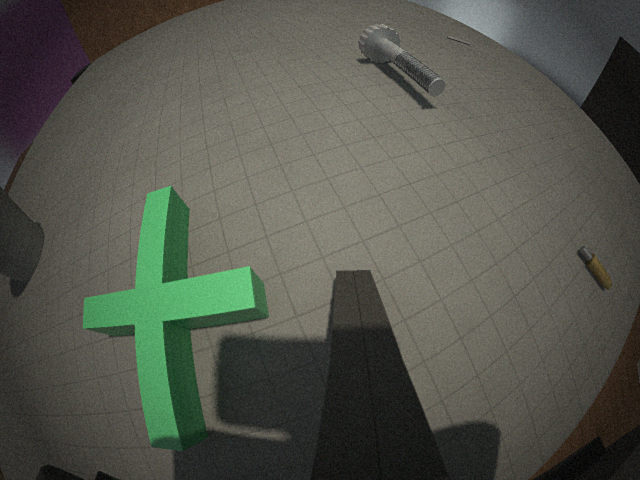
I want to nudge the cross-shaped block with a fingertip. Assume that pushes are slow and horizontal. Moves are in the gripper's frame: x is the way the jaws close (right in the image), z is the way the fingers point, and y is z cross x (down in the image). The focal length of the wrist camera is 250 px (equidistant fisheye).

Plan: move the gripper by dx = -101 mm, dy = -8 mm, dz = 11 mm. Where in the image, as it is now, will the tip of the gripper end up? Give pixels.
[145, 246]

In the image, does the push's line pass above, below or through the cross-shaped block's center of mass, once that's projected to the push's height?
Above it

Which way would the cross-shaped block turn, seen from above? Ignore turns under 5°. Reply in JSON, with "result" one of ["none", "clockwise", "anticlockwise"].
{"result": "anticlockwise"}
